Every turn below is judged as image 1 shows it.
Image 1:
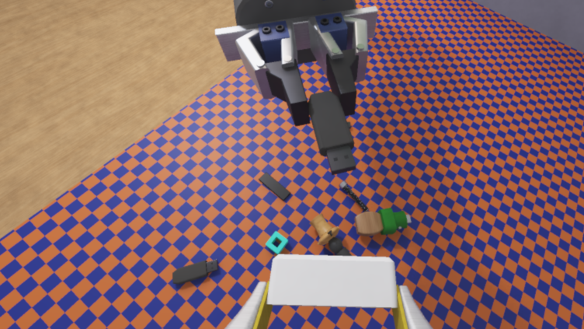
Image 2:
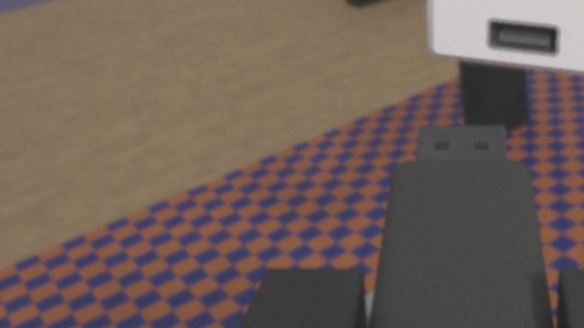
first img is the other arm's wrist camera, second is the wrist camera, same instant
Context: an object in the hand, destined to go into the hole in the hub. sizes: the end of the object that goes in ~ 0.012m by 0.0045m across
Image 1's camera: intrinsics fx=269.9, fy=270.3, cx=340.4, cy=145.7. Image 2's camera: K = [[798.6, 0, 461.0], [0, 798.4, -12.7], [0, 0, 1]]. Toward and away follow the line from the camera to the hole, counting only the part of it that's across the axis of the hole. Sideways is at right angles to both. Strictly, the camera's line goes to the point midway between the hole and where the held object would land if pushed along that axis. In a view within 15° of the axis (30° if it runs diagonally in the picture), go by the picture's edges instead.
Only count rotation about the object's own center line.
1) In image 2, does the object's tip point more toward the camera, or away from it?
away
